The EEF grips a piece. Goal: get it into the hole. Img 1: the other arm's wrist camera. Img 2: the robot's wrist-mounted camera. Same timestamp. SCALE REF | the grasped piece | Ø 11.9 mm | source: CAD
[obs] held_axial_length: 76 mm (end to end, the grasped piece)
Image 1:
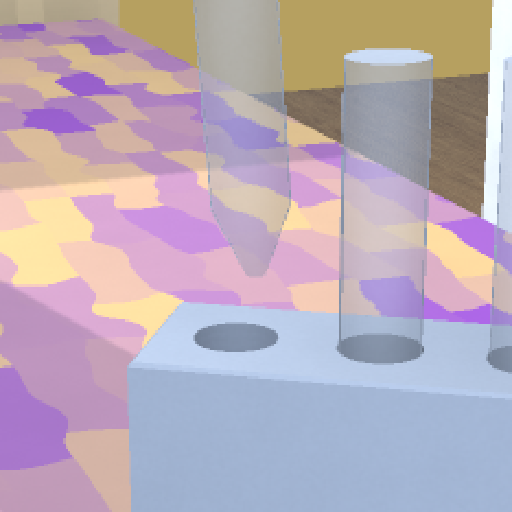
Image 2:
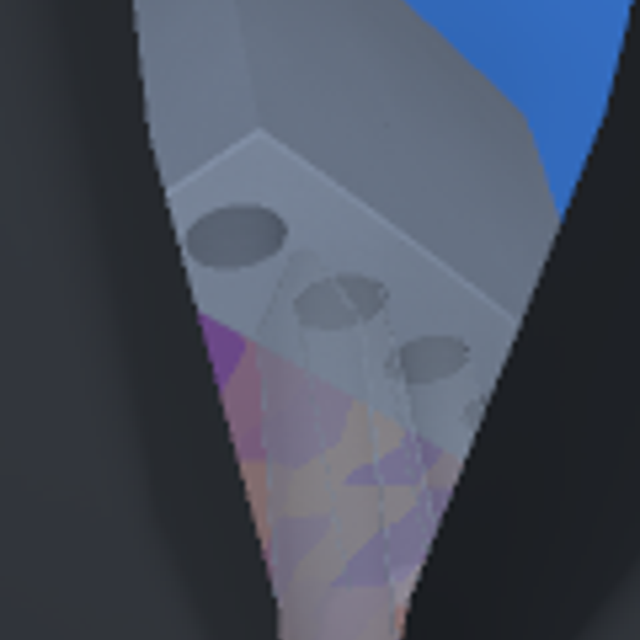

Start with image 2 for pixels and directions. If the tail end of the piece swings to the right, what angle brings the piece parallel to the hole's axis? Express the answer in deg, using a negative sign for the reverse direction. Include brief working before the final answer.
Tip at [303, 256]
30 mm back along its center line: [323, 478]
If it were straight, that would be at [346, 476]
The difference has a component of 23.3 px to the left
At about 9.43 px/mm, that's 23.3 / 9.43 = 2.5 mm
Its tail end leans asin(2.5 / 30) = 5° that way, so its tip points to the right
Answer: 5
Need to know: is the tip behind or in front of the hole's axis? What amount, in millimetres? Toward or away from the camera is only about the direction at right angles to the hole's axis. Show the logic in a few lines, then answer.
Image 2: tip at [303, 256], hole at [235, 237]
Image 1: tip at [255, 273], hole at [235, 337]
Let g be the gap along the axis, d the offset away from image 2's camera, and s the offset to the right in image 2
s ≈ 7.5 mm
In image 2 it looks 3.4 mm out along the axis: 0.78 g + 0.62 d - 0.02 s = 3.4
In image 1 it looks 9.5 mm out along the axis: 0.94 g - 0.25 d + 0.24 s = 9.5
Solving: g = 7.3 mm, d = -3.4 mm
Answer: in front, 3.4 mm
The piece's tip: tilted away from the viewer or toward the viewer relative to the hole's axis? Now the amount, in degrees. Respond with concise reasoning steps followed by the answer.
Tip at [303, 256]
30 mm back along its center line: [323, 478]
If it were straight, that would be at [346, 476]
The difference has a component of 1.6 px toward the viewer
At about 4.38 px/mm, that's 1.6 / 4.38 = 0.4 mm
Its tail end leans asin(0.4 / 30) = 1° that way, so its tip points away from the viewer
Answer: away, 1°
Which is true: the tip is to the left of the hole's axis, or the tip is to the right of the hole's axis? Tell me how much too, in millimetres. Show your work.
Tip at [303, 256], hole at [235, 237]
Gap along the axis ≈ 7.3 mm
Pushed straight in, it lands at [294, 209]
Its miss has a component of 62.6 px to the right
Scale that way ≈ 8.34 px/mm
Offset = 62.6 / 8.34 = 7.5 mm
Answer: right, 7.5 mm
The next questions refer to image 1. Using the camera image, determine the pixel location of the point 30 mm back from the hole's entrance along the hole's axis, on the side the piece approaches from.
[234, 137]
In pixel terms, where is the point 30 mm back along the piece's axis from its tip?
[241, 77]
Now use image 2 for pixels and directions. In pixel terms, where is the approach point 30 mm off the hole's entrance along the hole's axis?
[271, 446]
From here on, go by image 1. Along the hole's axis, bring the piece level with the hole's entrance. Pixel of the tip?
[256, 319]
